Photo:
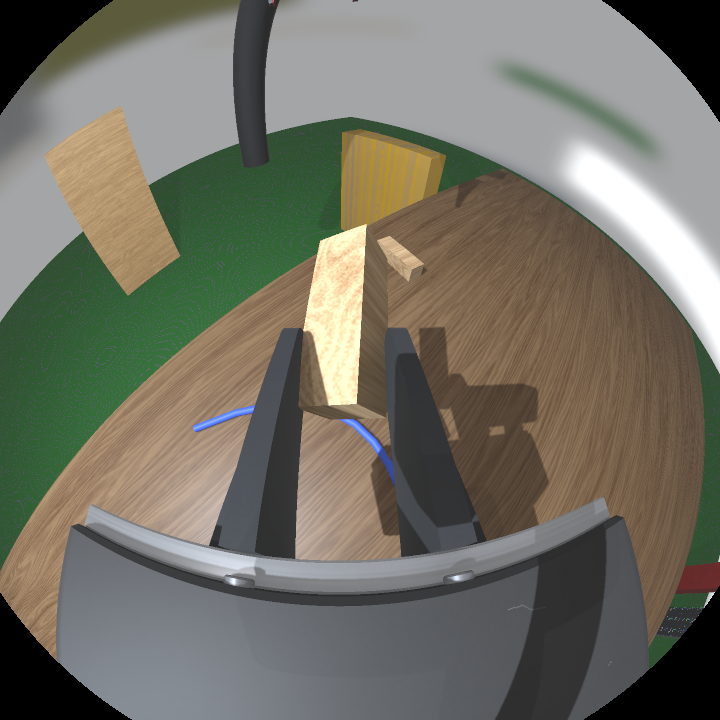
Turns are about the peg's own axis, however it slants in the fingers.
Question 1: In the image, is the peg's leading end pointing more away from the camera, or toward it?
Away

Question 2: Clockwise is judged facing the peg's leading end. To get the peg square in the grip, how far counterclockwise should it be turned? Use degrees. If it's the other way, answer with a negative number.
29

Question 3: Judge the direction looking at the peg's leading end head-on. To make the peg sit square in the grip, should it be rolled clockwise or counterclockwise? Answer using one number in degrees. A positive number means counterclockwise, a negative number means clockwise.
29
